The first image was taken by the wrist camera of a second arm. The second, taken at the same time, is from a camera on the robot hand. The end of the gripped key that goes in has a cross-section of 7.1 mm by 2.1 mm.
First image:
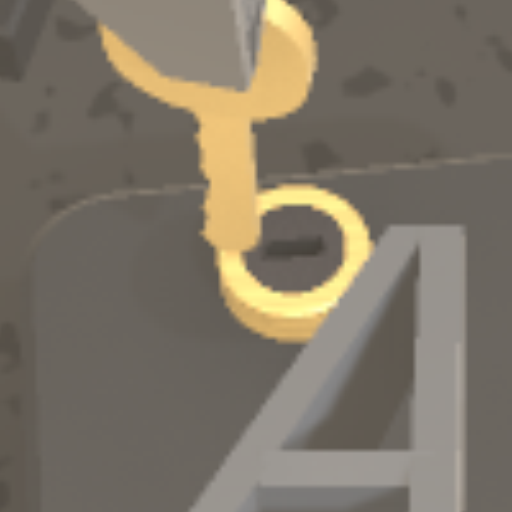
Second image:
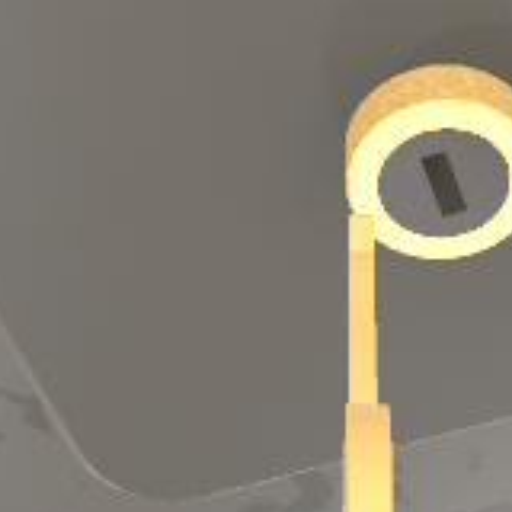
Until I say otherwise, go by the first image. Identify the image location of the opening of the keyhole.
(293, 248)

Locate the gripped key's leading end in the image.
(231, 245)

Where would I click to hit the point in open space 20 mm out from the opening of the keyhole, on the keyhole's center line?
(286, 159)

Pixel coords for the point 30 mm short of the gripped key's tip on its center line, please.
(215, 104)

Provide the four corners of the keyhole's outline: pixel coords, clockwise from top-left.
(262, 242), (323, 236), (325, 254), (264, 260)

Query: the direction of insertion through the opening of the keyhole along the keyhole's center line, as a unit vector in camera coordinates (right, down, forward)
[-0.02, 0.57, 0.82]

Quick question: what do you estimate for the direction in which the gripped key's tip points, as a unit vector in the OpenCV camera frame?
[-0.03, 0.55, 0.83]

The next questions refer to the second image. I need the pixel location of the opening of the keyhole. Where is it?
(444, 184)

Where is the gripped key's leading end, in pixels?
(360, 223)

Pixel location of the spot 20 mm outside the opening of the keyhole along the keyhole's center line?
(456, 315)

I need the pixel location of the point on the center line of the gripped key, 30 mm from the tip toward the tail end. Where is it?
(363, 452)

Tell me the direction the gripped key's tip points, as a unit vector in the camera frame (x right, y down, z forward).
[0.02, -0.70, 0.72]

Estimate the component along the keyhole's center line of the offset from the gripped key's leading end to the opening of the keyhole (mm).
13 mm

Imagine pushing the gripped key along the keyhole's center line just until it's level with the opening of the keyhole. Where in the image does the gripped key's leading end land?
(356, 143)

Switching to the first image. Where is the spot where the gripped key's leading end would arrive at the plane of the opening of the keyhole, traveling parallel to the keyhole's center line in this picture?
(237, 299)

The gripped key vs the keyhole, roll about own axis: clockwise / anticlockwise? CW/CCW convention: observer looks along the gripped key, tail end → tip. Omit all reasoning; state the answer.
Clockwise

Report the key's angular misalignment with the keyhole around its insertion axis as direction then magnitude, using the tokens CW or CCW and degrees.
CW 20.0

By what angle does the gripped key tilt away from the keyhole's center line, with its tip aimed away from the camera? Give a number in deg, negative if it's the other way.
1.1

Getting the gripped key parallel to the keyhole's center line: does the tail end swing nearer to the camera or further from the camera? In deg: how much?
Further, 1.1°

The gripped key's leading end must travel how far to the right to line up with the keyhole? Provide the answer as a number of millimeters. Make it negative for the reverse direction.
7

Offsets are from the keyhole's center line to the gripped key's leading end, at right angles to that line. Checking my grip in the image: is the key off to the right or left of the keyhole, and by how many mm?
Left, 7 mm

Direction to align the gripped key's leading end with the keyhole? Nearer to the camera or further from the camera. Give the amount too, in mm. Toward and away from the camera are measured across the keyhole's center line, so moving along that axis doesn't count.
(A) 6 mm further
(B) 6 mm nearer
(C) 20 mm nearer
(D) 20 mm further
A

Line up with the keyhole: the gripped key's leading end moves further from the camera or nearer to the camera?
Further
